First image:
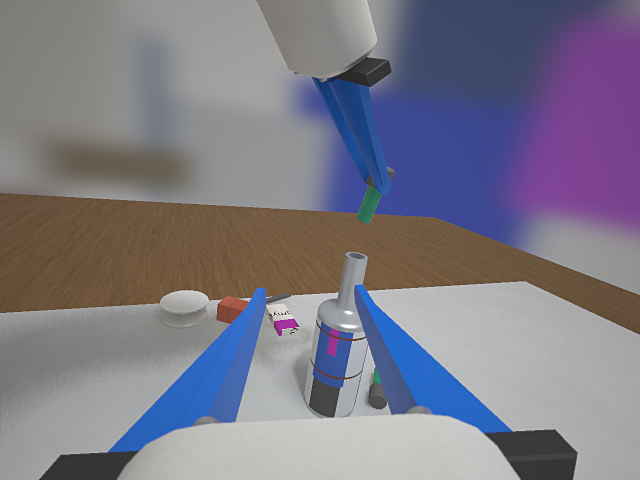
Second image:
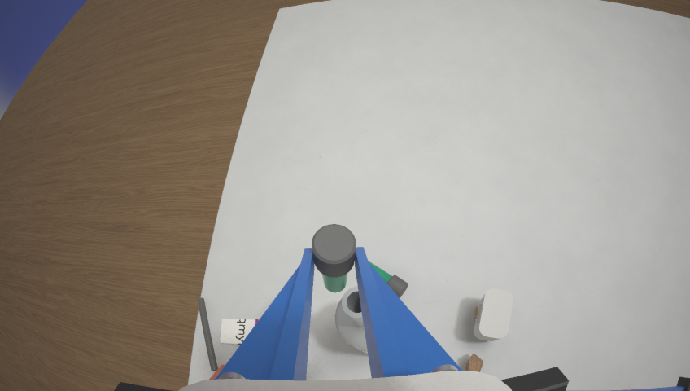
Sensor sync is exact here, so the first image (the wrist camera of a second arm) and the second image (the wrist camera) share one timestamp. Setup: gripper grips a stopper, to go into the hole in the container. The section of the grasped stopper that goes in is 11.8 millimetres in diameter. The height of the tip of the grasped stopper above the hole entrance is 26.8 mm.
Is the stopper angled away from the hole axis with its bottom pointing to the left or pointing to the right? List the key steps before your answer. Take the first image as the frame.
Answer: Bottom at x=363, y=220
20 mm back along its center line: x=372, y=196
If it were straight, that would be at x=368, y=194
The difference has a component of 4.9 px to the right
At about 1.35 px/mm, that's 4.9 / 1.35 = 3.6 mm
Its back end leans asin(3.6 / 20) = 10° that way, so its bottom points to the left
=> Left
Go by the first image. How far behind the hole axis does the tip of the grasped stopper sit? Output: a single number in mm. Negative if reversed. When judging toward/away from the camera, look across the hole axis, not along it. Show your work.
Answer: The first image: bottom at x=363, y=220, hole at x=356, y=255
The second image: bottom at x=335, y=282, hole at x=357, y=301
Let g be the gap along the axis, d the offset away from the first image's camera, and s the offset to the right in the first image
s ≈ -0.3 mm
In the first image it looks 28.0 mm out along the axis: 0.95 g + 0.32 d = 28.0
In the second image it looks 13.9 mm out along the axis: 0.25 g + 0.91 d + 0.32 s = 13.9
Solving: g = 26.8 mm, d = 8.0 mm
=> 8.0
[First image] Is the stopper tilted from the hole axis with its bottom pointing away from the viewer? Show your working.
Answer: If it were straight, the stopper would be seen about 78° from end-on
It's seen about 72° from end-on
Its back end leans 78 - 72 = 6° toward the viewer, so its bottom points away from the viewer
=> Yes
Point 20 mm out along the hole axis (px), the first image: x=361, y=231
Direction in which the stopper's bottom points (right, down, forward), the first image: [-0.30, 0.86, 0.41]
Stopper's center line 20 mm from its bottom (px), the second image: x=334, y=266
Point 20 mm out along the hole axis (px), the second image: x=351, y=293
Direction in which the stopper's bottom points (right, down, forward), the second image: [-0.01, 0.56, 0.83]
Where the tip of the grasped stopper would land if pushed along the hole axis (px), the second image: x=345, y=294
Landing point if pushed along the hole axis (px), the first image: x=356, y=252
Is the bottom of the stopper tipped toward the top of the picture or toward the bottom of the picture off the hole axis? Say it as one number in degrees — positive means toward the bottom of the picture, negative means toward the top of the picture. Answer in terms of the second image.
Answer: 5
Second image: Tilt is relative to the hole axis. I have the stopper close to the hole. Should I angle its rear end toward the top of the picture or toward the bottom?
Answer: Bottom
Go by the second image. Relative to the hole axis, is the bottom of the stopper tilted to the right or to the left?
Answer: Left
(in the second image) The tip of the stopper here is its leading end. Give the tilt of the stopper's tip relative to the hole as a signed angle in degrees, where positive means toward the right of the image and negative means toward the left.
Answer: -11°
